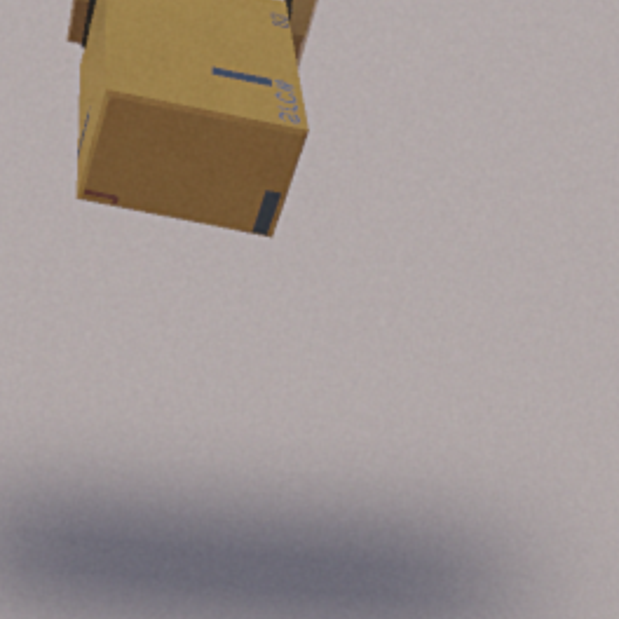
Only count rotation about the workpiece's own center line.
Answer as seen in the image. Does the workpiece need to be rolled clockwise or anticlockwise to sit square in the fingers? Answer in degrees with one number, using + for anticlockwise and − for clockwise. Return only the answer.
+4

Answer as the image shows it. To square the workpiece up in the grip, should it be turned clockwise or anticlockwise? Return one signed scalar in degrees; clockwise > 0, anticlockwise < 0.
-4

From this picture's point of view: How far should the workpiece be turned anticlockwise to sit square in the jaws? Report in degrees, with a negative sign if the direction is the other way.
+4
